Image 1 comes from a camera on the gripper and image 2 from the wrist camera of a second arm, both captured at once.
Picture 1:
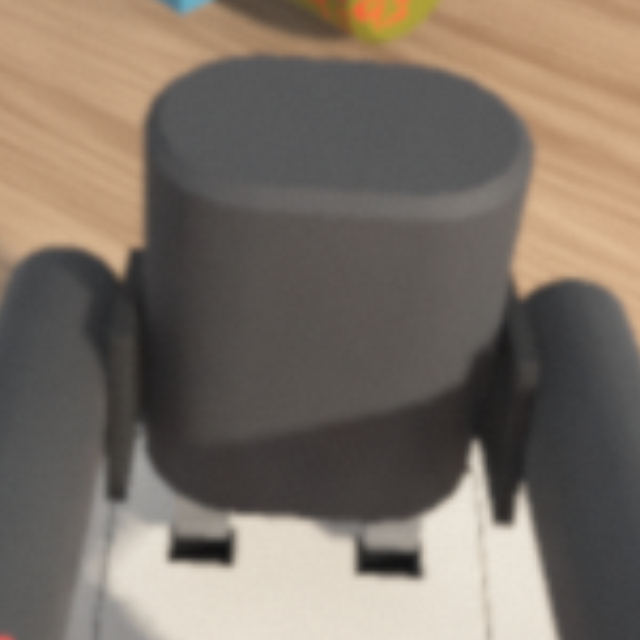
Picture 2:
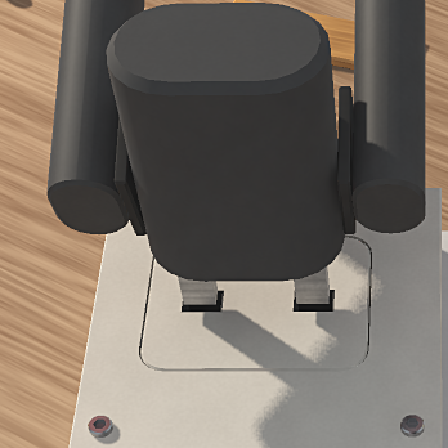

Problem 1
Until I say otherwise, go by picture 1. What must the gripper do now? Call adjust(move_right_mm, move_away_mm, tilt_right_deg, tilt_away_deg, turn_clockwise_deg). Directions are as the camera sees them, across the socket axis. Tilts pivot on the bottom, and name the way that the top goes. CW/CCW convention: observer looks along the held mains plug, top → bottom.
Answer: adjust(0.2, -1.2, 0, 1, 0)
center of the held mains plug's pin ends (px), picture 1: [296, 531]
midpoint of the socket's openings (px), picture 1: [295, 551]
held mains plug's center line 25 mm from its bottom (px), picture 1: [311, 386]
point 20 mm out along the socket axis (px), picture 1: [307, 437]
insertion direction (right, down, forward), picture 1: [-0.05, 0.78, 0.63]
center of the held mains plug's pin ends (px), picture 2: [257, 298]
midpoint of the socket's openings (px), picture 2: [258, 300]
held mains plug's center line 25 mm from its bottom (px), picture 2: [242, 204]
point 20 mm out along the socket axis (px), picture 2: [247, 229]
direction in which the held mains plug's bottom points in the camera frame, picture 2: [0.00, 0.58, 0.82]
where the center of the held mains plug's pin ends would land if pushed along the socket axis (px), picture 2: [258, 305]
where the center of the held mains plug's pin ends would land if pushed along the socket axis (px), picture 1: [295, 542]
